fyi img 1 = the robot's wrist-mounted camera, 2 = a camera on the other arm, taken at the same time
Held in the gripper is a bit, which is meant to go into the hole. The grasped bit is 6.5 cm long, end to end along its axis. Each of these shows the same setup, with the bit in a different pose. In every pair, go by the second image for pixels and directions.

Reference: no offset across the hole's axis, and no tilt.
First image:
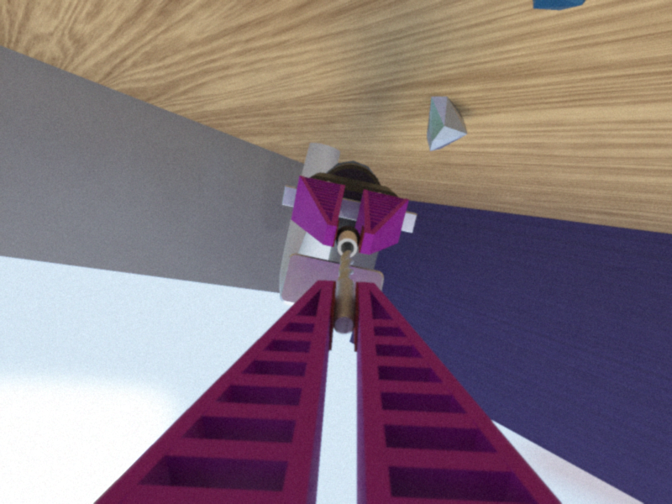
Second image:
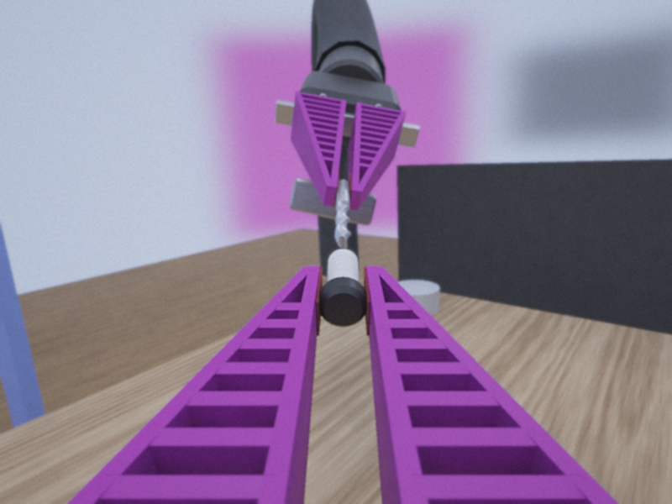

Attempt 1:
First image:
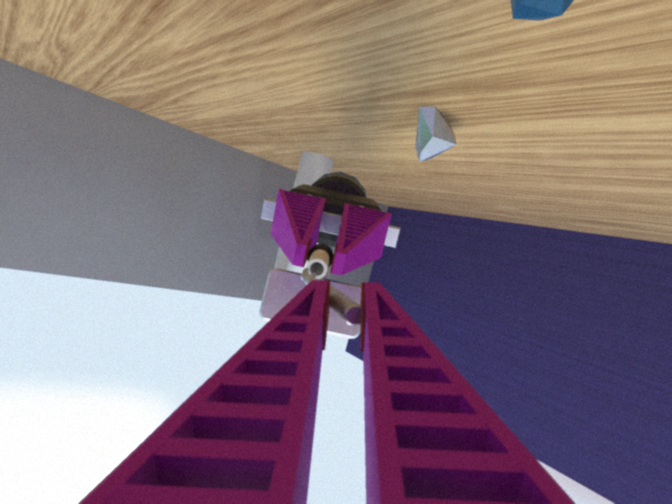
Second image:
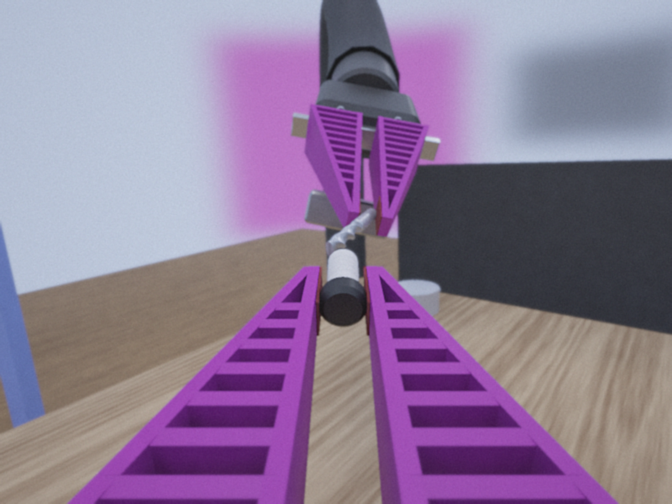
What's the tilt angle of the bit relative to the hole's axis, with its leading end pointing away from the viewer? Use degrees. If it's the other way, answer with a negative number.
-9.6
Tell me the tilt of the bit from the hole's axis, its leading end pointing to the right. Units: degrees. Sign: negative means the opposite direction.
-14.7
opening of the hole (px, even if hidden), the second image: (343, 262)

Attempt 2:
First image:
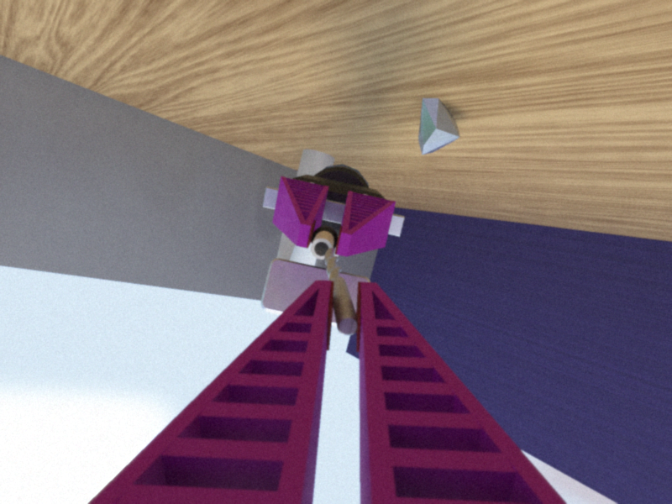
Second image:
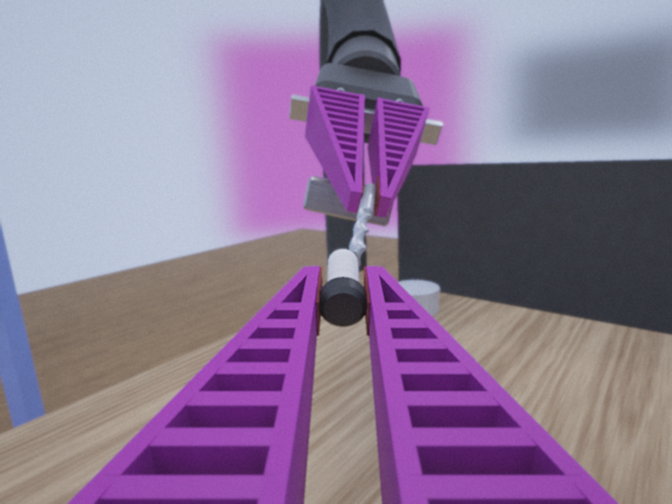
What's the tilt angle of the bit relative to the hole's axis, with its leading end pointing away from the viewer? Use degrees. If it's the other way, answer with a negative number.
1.0
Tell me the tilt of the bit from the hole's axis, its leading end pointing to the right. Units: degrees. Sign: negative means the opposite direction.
-6.8
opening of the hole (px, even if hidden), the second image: (343, 262)
